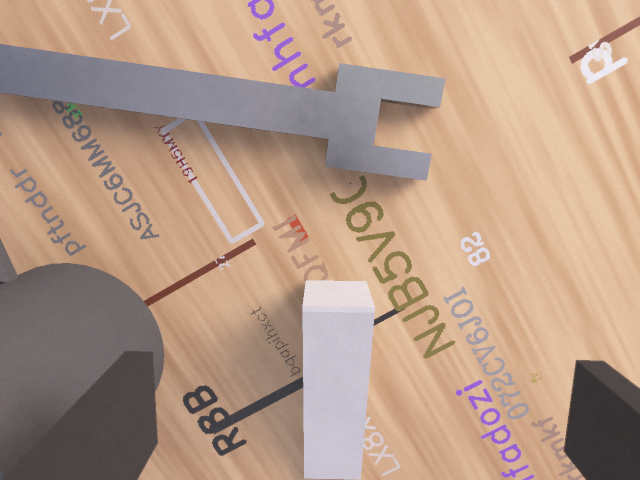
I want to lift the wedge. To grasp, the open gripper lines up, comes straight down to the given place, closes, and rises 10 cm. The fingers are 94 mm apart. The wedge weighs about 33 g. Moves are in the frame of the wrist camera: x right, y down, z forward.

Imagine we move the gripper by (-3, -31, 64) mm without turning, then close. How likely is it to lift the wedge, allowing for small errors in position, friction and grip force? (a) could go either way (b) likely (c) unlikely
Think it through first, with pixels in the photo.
Open fingertips: (209, 253) and (466, 258)
Their height above the table: 15 mm
Way in: clear.
Between the pads: nothing. They close 2 mm to the side of it.
Answer: c
